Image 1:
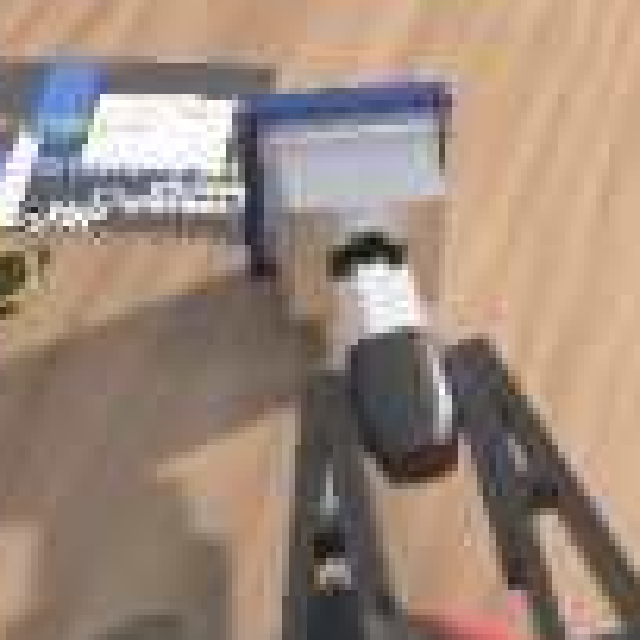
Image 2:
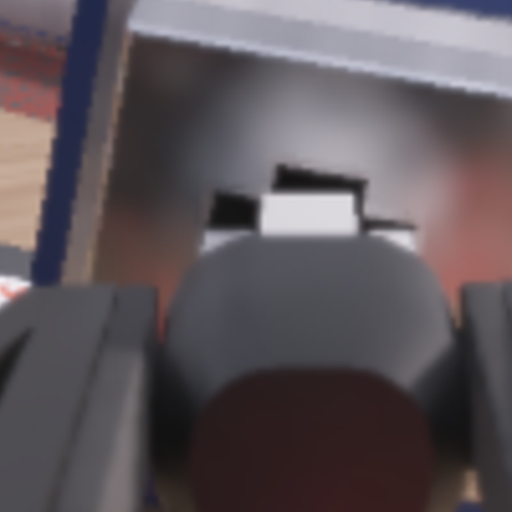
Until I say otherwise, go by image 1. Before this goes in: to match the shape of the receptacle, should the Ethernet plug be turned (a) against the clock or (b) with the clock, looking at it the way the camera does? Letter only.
b
